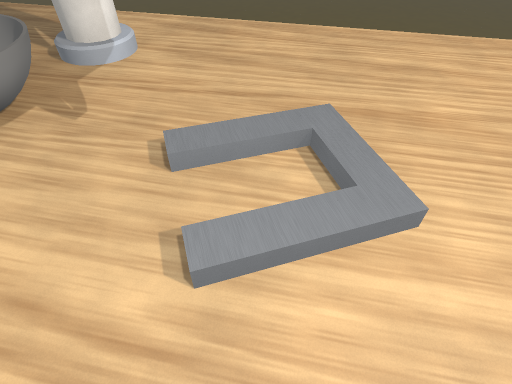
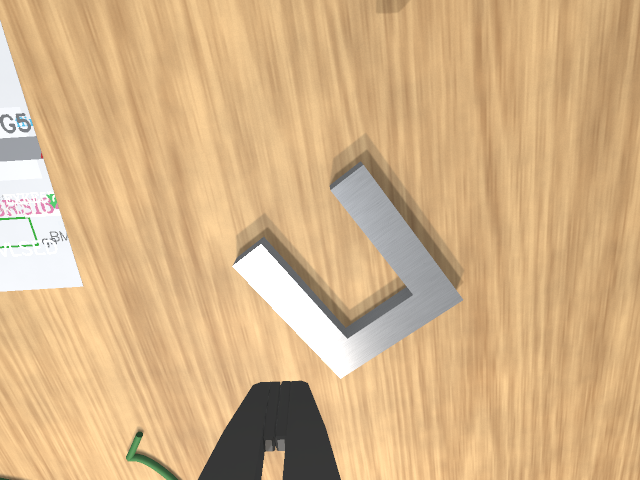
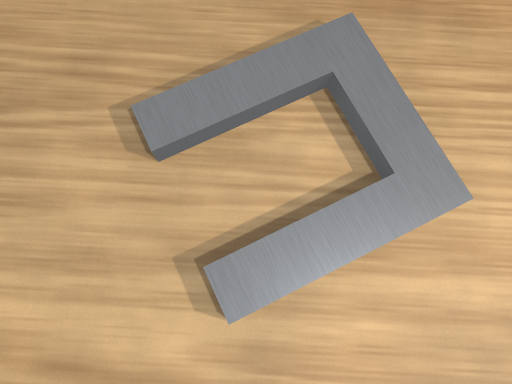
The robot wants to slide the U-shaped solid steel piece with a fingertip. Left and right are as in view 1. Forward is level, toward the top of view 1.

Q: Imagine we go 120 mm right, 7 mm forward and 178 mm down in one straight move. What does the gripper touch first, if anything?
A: Nothing
